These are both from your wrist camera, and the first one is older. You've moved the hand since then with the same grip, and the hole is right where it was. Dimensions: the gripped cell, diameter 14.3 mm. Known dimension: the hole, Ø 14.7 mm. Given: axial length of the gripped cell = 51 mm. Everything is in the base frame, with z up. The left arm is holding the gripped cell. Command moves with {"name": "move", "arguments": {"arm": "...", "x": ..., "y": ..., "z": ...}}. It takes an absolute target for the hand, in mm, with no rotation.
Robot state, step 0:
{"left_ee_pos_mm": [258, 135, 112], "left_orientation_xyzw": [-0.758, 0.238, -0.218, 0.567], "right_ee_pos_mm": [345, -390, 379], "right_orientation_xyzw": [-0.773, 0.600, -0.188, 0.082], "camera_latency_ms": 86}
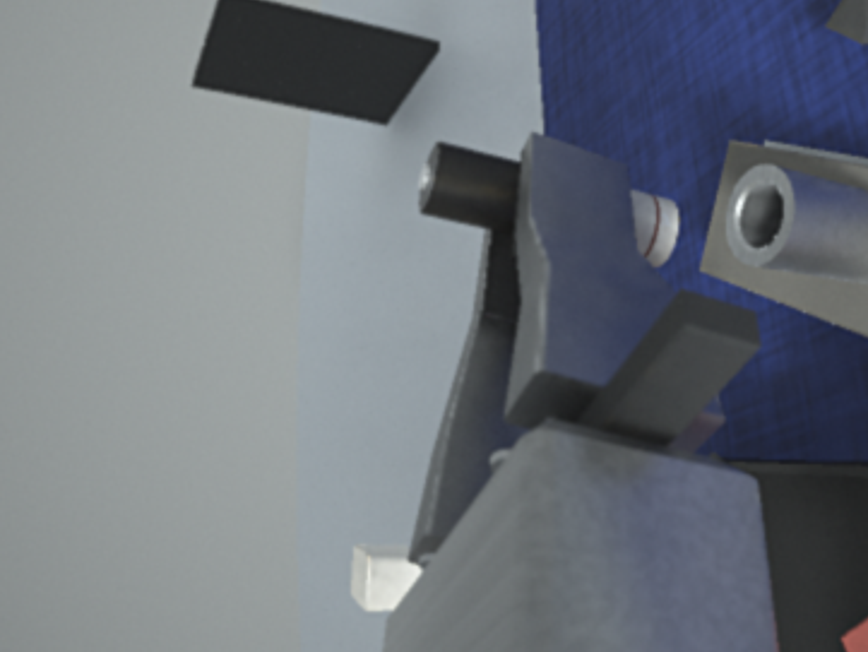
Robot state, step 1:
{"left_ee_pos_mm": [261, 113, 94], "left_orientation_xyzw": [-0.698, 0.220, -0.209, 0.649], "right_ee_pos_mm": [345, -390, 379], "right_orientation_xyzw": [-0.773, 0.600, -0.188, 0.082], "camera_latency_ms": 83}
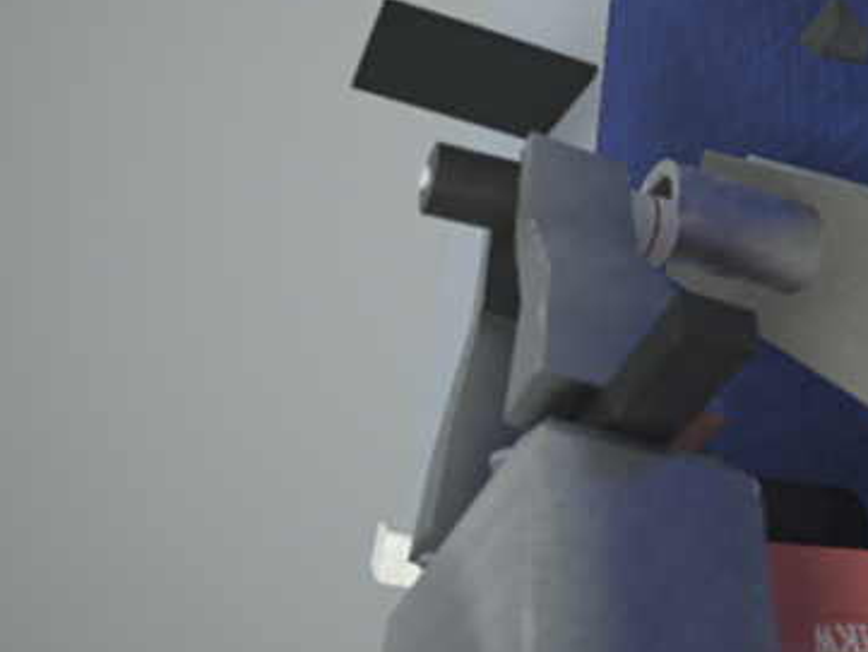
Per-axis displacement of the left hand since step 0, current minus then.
[3, -22, -18]
